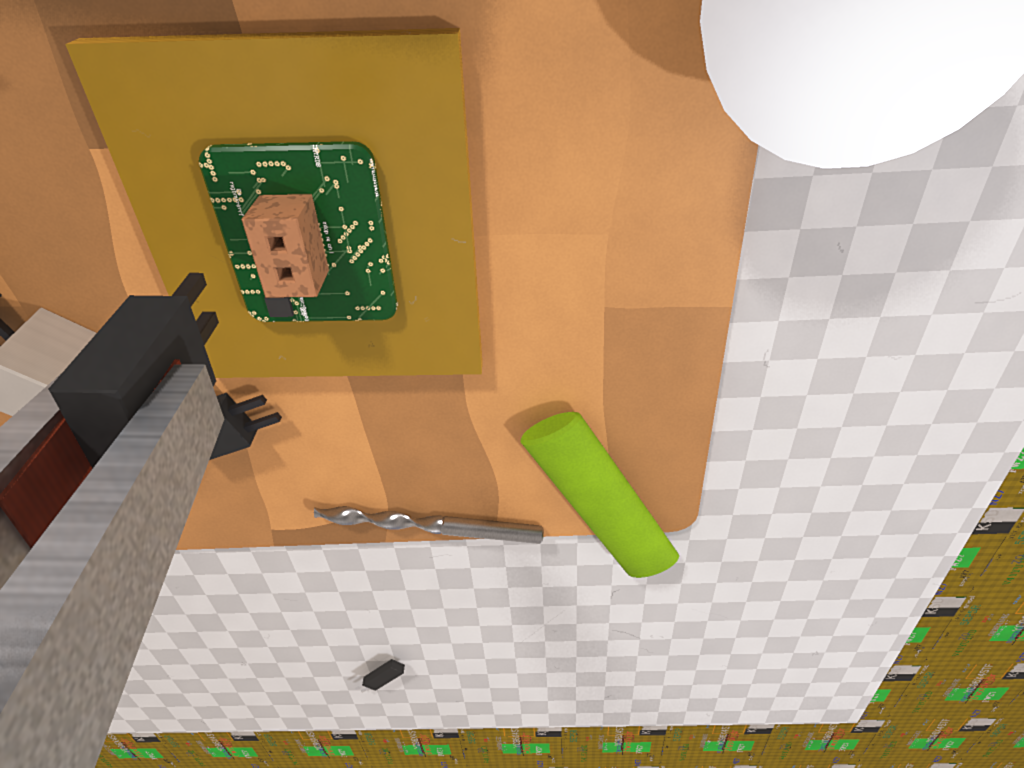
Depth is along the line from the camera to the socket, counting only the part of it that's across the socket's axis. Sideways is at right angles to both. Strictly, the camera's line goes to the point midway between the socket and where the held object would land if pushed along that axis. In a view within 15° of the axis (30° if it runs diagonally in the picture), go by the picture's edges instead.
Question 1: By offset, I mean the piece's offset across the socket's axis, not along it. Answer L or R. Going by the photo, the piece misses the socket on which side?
L

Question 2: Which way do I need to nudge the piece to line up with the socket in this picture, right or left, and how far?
Right, 8.2 mm

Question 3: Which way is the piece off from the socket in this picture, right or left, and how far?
Left, 8.2 mm

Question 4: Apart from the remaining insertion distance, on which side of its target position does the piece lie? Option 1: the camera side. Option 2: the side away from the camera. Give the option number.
1

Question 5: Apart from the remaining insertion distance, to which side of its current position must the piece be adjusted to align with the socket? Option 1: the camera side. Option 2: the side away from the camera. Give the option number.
2

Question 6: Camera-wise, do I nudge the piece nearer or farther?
farther
